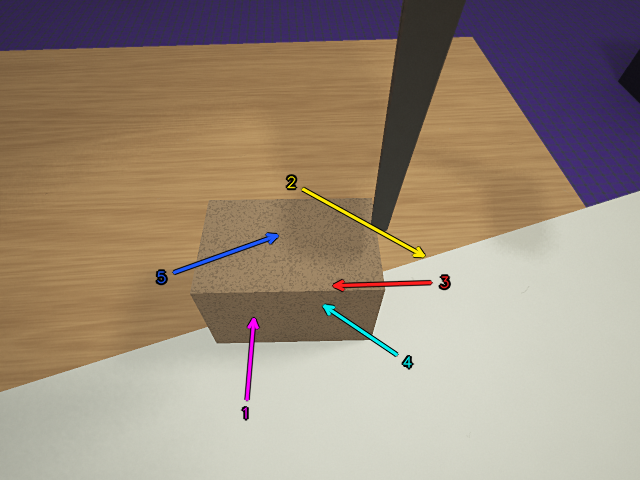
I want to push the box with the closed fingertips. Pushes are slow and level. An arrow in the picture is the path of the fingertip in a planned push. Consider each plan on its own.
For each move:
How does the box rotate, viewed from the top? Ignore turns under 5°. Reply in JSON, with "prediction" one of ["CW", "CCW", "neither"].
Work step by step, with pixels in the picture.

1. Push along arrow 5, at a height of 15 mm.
Center of mass: (292, 272)
Path: (174, 272) to (276, 235)
Looking along the push, its line passes 37 mm left of the center of mass.
Pushing on the left turns it clockwise.
Answer: {"prediction": "CW"}

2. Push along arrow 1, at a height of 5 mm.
Center of mass: (292, 272)
Path: (247, 399) to (253, 319)
Looking along the push, its line passes 23 mm left of the center of mass.
Pushing on the left turns it clockwise.
Answer: {"prediction": "CW"}
